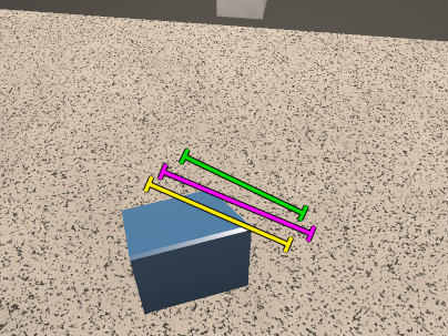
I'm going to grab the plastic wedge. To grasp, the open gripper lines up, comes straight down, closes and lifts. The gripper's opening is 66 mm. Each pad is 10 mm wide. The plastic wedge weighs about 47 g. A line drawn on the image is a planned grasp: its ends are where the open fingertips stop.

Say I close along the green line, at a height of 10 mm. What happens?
The fingers miss it, and close on air.
